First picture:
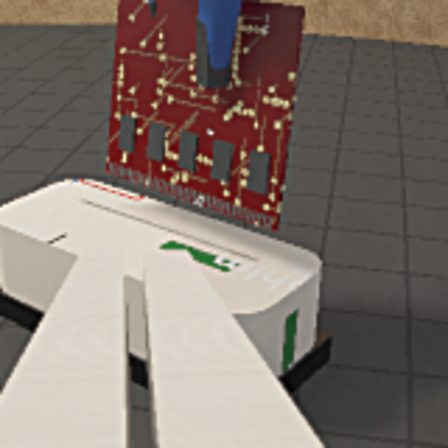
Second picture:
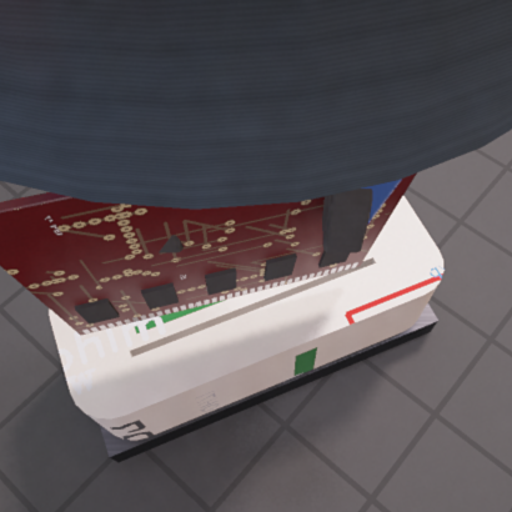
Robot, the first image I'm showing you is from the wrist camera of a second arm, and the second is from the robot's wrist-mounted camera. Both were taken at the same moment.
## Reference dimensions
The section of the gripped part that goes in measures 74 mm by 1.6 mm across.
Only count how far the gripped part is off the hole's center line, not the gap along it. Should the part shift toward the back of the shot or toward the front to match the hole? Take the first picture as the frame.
Toward the back
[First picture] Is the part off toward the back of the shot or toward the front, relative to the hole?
Toward the front
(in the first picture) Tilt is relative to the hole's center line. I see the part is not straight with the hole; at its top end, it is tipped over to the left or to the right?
It is tipped to the right.
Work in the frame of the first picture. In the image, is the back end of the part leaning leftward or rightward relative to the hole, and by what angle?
Rightward, 5.4°
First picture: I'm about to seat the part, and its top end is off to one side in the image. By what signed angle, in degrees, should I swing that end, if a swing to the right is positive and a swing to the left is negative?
-5.4°
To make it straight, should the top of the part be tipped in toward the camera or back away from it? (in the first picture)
It should be tipped 7.9 degrees in toward the camera.
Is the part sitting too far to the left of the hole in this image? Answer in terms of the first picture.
No
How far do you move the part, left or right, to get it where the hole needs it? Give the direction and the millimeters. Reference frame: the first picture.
7 mm left
